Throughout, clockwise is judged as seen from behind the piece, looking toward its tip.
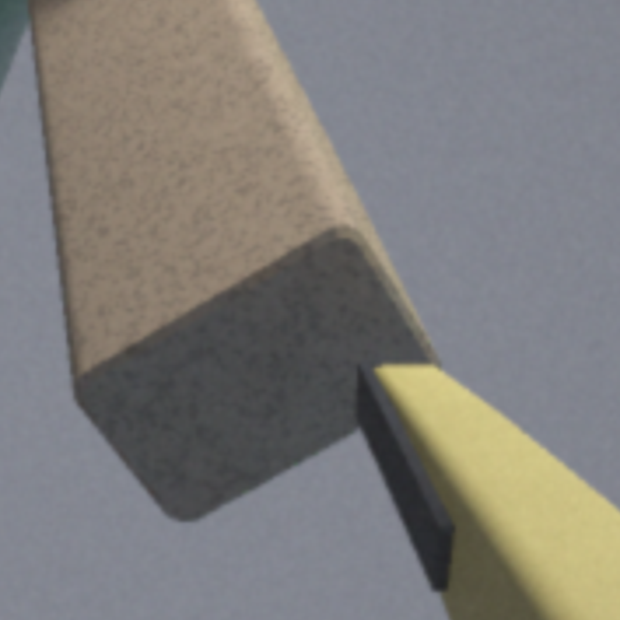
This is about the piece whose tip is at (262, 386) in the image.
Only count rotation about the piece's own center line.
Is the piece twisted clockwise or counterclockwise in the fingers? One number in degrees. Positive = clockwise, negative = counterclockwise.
3
